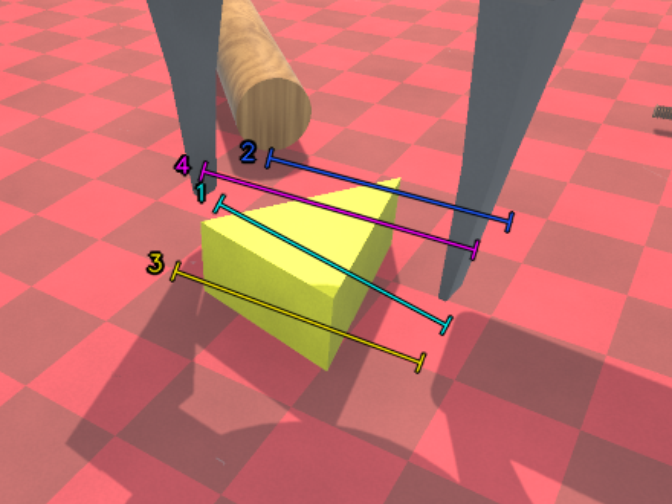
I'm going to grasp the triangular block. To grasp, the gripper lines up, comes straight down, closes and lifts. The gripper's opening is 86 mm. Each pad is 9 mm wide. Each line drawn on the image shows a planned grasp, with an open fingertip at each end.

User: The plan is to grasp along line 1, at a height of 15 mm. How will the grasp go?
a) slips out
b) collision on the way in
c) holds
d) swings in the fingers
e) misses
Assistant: c
